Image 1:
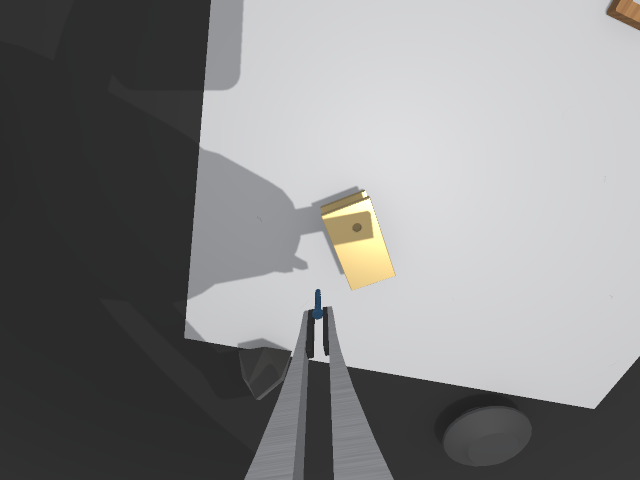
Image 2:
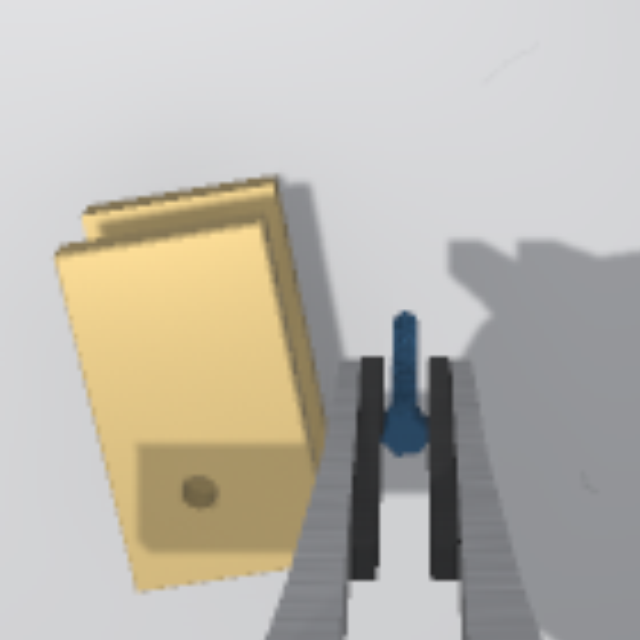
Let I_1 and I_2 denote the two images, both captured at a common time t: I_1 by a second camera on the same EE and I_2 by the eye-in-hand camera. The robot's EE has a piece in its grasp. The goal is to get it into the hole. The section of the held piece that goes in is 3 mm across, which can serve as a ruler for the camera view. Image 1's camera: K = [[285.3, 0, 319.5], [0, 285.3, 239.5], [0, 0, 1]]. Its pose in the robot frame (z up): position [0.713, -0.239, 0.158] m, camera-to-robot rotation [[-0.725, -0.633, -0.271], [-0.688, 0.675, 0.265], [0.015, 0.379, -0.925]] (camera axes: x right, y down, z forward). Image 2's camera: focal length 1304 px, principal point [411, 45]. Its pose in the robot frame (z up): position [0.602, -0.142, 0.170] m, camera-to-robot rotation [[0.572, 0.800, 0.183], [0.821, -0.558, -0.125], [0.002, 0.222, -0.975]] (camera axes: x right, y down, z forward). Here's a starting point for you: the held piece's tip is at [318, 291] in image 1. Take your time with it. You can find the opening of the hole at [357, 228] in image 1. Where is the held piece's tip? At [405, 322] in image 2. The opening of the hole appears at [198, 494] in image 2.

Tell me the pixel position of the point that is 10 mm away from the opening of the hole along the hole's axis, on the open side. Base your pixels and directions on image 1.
[360, 235]
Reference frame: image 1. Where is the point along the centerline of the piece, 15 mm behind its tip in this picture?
[317, 305]
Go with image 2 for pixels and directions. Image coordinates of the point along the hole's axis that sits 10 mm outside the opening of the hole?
[186, 540]
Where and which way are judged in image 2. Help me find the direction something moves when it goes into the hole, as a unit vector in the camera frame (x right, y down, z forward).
[0.00, -0.22, 0.98]
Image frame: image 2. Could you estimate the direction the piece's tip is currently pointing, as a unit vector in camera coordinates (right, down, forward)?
[0.00, -0.30, 0.95]
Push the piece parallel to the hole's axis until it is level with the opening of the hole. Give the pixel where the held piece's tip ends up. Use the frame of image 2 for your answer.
[405, 293]
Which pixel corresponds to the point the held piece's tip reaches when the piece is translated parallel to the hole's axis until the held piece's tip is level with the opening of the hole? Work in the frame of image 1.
[317, 283]
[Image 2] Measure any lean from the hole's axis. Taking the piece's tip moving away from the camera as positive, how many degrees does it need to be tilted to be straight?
5°
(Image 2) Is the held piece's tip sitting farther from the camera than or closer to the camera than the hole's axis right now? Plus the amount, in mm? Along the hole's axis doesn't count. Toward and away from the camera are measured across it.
32.0 mm closer
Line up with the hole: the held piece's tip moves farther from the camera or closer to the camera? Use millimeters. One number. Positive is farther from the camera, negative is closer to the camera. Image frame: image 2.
32.0
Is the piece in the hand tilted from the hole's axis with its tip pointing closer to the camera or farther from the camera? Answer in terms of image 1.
Farther
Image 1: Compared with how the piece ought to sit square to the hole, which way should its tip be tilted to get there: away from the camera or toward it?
Toward it
